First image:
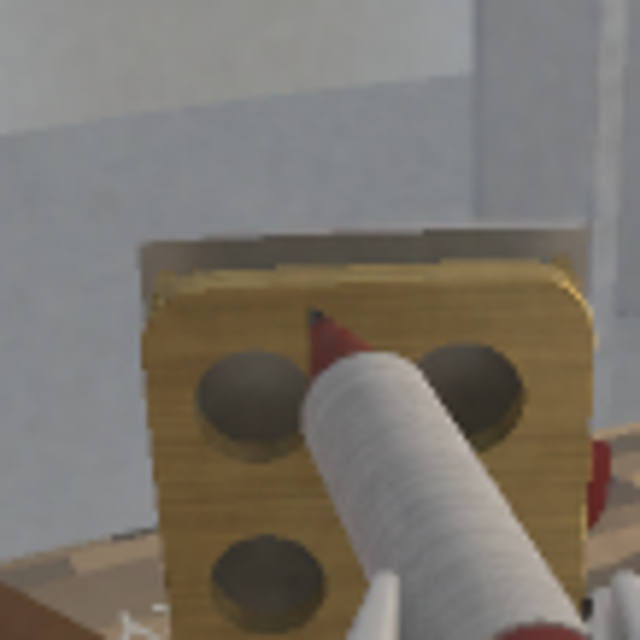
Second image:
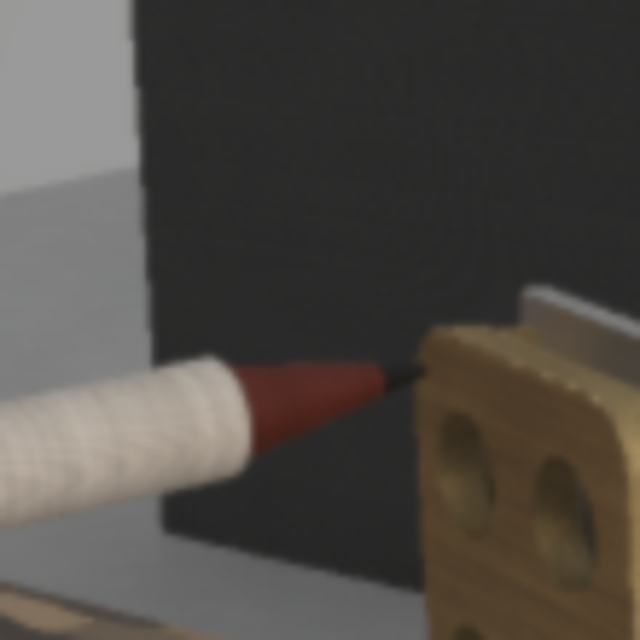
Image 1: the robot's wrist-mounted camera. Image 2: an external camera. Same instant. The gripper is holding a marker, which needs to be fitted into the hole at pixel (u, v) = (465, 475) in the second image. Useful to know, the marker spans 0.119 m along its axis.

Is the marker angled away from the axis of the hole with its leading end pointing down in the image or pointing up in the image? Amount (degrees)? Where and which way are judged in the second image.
Up, 4°

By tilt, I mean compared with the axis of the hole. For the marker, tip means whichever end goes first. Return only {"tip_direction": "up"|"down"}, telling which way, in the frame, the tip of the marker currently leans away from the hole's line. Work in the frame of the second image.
{"tip_direction": "up"}

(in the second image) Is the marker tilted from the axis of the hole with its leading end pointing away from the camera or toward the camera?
Away

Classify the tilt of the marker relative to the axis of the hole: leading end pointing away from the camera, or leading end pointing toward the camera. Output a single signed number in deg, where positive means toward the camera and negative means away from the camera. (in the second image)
-11

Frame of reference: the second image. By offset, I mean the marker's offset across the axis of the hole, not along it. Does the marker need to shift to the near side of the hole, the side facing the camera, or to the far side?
far

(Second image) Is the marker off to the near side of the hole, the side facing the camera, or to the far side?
near
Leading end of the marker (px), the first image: [312, 313]
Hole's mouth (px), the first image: [255, 407]
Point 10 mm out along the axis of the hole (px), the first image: [252, 432]
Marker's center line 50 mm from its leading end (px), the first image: [386, 449]
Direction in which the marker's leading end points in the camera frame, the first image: [-0.28, -0.53, 0.80]
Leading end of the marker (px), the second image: [424, 369]
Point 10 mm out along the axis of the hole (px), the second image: [408, 484]
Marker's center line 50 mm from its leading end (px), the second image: [154, 431]
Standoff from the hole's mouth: 11 mm
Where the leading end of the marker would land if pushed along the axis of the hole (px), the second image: [488, 360]
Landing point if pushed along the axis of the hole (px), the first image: [313, 290]
